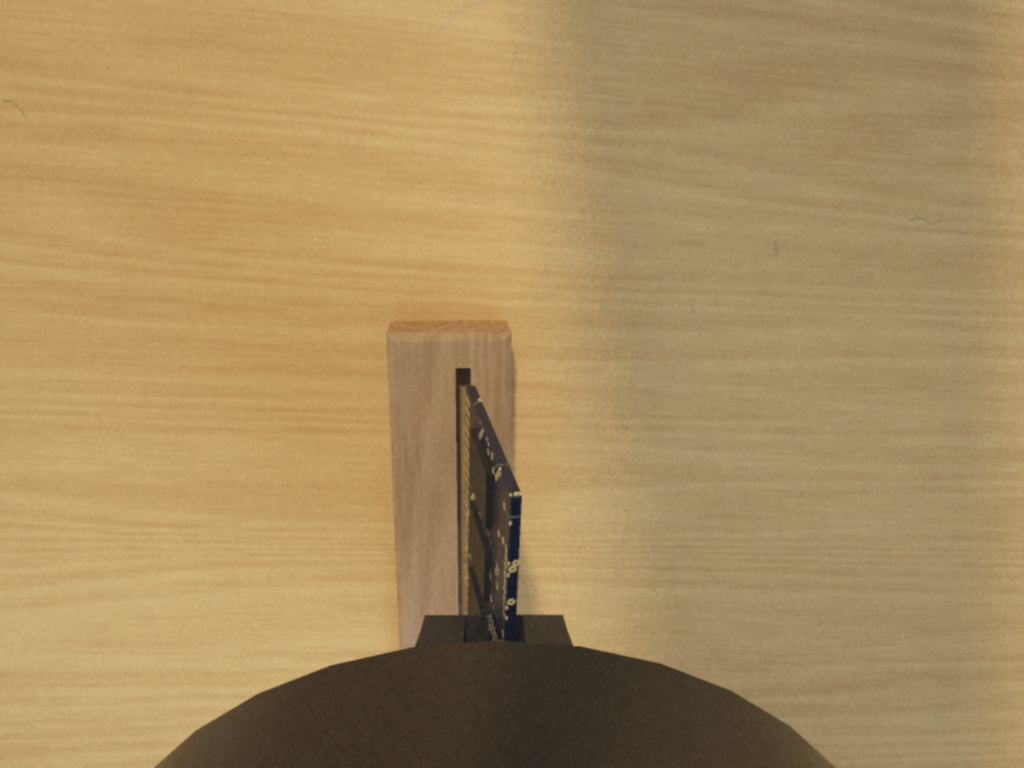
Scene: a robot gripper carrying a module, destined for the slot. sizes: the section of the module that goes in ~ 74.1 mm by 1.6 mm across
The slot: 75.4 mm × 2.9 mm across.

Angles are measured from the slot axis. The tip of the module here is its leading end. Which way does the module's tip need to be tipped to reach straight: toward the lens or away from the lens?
Away from the lens, by 8°.

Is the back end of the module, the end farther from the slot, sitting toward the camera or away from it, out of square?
Away from it

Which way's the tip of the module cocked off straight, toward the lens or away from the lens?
Toward

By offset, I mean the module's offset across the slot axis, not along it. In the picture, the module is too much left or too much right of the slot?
Too much right

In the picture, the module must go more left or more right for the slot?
More left

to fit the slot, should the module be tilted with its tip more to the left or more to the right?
right

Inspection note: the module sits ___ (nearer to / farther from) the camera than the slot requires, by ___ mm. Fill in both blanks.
Nearer to, 1.4 mm

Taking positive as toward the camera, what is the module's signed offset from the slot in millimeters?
+1.4 mm

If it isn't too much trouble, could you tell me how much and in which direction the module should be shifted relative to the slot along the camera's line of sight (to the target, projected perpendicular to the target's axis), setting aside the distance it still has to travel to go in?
1.4 mm away from the camera
